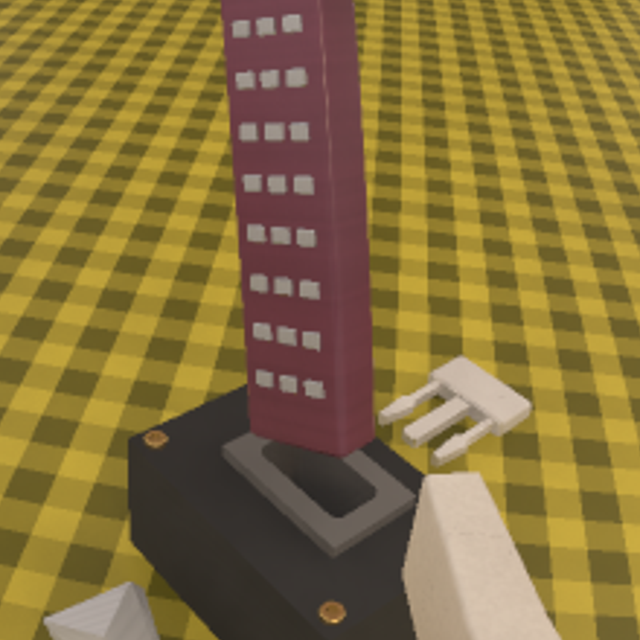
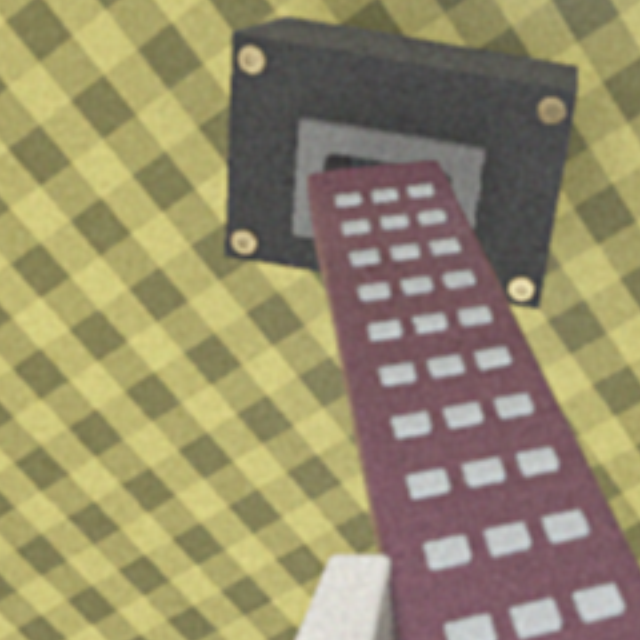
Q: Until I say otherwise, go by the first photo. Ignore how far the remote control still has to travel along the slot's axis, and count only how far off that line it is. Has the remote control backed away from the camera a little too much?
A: No
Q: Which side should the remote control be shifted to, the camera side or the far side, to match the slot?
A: The far side, 3.2 mm.
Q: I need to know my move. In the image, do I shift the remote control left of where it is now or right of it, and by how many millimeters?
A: Right of it, 3.0 mm
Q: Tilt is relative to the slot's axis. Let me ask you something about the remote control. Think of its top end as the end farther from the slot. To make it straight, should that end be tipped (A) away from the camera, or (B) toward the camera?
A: B
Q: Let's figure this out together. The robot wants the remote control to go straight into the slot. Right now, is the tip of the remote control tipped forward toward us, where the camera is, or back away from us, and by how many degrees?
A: Forward toward us, 20 degrees.
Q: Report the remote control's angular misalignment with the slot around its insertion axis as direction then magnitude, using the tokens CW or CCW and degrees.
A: CCW 10
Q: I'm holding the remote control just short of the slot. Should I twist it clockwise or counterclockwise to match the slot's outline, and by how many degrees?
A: Clockwise, 10 degrees.
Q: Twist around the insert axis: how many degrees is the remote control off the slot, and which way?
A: 10°, counterclockwise
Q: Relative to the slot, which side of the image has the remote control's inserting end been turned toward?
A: Right
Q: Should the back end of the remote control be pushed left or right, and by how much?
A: Right, 10°
